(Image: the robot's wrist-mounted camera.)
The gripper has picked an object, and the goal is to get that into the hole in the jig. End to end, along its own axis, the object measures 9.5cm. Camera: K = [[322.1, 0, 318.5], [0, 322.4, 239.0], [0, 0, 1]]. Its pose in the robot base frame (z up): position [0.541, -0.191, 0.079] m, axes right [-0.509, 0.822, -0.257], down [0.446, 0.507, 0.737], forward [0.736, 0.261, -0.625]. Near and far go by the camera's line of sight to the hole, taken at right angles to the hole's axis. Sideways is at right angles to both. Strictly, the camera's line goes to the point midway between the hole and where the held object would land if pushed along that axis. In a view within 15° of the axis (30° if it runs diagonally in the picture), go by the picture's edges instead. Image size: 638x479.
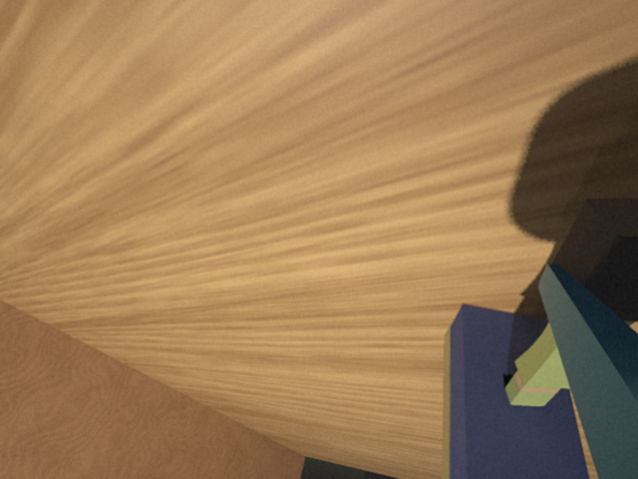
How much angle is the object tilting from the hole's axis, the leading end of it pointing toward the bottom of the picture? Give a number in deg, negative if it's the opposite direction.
7
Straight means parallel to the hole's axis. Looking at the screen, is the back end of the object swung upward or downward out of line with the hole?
upward
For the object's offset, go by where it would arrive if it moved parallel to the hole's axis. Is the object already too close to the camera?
Yes
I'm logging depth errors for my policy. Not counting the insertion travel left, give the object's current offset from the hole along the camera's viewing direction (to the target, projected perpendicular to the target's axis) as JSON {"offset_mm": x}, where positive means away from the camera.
{"offset_mm": -4.5}
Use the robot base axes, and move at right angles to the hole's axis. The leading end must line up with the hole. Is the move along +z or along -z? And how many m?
0.0062 m -z
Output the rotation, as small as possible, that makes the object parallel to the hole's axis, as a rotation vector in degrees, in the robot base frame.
[-4, 6, -2]
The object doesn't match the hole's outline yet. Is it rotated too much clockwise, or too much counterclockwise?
It's rotated too much counterclockwise.
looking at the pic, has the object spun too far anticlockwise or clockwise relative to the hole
anticlockwise
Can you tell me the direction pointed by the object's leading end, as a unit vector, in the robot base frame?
[0.78, 0.61, 0.13]
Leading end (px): [522, 399]
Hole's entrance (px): [520, 384]
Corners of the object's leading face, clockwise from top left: [506, 392], [533, 393], [538, 406], [511, 404]
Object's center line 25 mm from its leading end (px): [546, 370]
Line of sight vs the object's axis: 33°
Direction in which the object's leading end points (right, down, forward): [0.07, 0.75, 0.66]
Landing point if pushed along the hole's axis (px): [521, 399]
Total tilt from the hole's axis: 8°
